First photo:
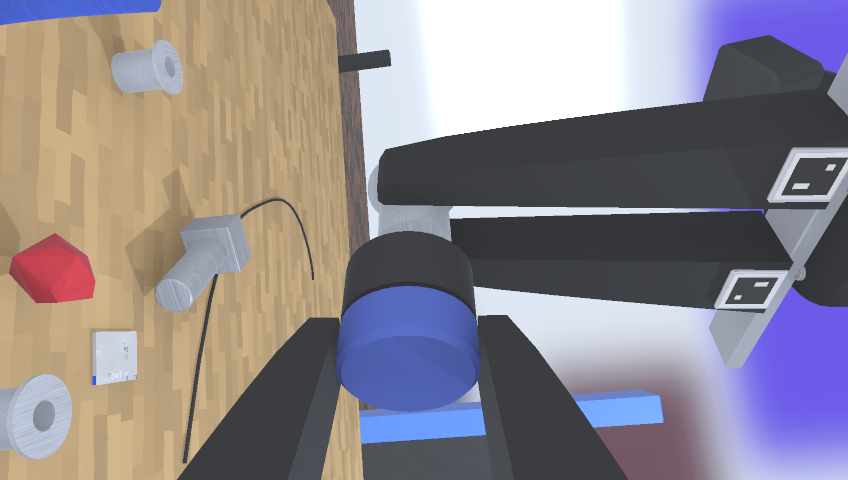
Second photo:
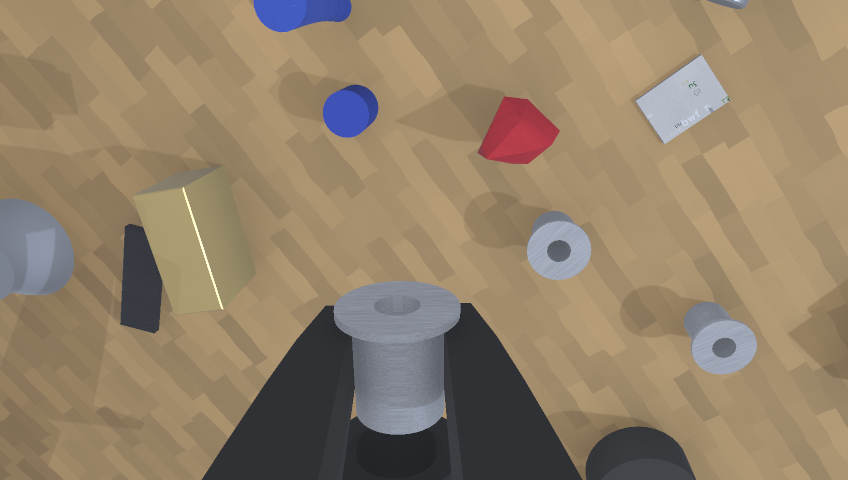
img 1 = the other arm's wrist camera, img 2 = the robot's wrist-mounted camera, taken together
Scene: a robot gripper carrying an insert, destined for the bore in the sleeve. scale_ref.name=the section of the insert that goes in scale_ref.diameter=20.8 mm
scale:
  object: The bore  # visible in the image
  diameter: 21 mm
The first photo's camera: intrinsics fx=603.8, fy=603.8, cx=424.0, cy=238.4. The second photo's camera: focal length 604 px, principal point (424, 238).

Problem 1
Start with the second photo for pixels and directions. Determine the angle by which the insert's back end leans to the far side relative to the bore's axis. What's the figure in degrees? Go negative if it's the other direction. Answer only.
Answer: +1

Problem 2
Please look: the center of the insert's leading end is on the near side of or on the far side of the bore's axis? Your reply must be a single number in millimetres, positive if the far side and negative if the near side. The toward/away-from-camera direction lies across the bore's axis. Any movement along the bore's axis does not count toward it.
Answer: -1.4

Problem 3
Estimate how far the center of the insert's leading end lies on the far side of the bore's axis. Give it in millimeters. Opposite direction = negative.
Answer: -1.4

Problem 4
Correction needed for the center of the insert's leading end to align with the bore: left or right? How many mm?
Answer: left, 1.2 mm

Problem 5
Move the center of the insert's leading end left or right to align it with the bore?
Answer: left
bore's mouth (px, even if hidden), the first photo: (409, 275)
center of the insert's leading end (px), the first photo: (414, 247)
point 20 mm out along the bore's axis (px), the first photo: (409, 224)
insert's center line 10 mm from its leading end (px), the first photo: (414, 223)
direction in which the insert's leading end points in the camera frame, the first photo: [0.03, 0.69, -0.72]
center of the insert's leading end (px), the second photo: (400, 407)
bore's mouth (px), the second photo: (396, 445)
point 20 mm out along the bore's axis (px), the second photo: (394, 374)
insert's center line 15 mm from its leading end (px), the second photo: (398, 350)
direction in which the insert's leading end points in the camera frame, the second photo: [0.01, 0.95, 0.32]
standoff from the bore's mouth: 12.0 mm
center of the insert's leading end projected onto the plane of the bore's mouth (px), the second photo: (401, 449)
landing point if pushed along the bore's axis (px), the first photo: (414, 279)

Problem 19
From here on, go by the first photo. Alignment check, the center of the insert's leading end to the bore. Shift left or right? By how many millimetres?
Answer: left, 1.4 mm

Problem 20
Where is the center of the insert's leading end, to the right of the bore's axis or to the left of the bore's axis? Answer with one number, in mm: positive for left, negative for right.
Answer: -1.4
